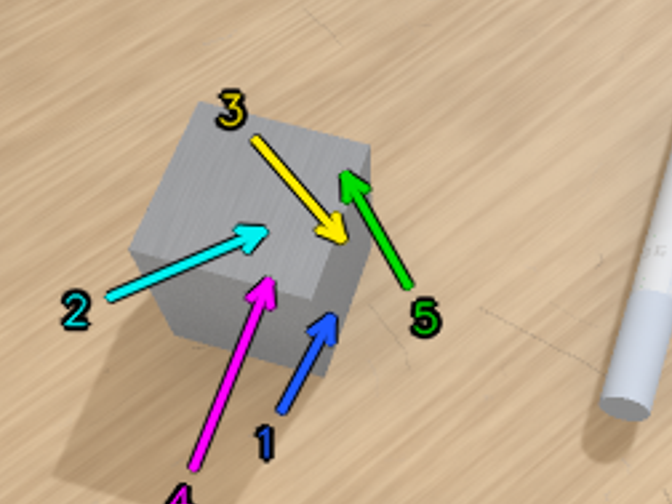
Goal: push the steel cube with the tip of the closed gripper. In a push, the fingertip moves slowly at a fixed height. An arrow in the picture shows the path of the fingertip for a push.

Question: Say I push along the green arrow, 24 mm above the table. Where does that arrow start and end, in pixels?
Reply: From [407, 285] to [345, 175]

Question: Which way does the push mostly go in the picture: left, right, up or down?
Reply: up

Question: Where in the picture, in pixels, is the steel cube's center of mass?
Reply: [265, 246]

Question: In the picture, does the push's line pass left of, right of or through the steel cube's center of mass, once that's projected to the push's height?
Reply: Right of it

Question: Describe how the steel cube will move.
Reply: It slides, and turns counterclockwise by about 30° (seen from above).
